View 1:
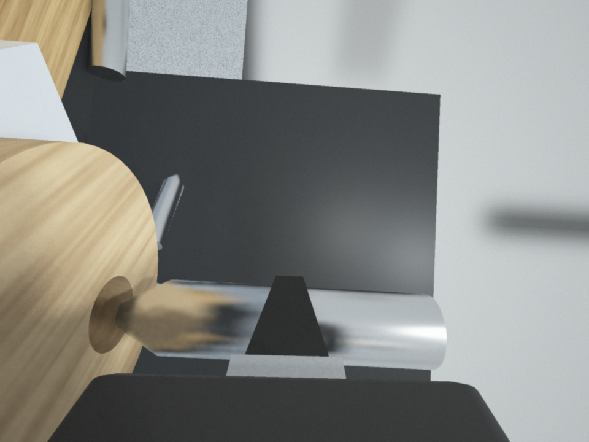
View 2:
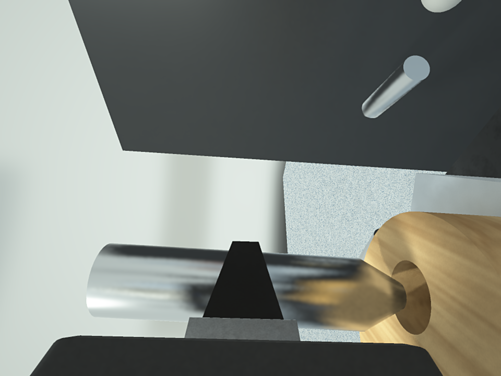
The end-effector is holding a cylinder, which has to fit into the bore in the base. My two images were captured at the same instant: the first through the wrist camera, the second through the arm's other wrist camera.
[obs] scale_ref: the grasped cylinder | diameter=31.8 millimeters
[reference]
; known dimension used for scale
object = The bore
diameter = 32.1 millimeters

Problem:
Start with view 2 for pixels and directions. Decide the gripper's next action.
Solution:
It's lined up and straight, so push it straight in.
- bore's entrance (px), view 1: x=113, y=313
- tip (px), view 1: x=123, y=313
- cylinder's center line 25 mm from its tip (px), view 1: x=181, y=317
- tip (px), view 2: x=399, y=295
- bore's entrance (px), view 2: x=408, y=295
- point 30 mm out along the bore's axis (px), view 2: x=344, y=292
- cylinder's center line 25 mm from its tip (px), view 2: x=345, y=292
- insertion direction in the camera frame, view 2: [1.00, 0.06, 0.02]
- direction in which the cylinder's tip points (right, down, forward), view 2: [1.00, 0.06, 0.02]
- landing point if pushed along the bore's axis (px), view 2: x=408, y=296
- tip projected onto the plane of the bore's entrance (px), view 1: x=113, y=313

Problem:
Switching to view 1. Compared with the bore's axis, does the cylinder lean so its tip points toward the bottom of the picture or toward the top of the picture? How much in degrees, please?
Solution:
0.0°
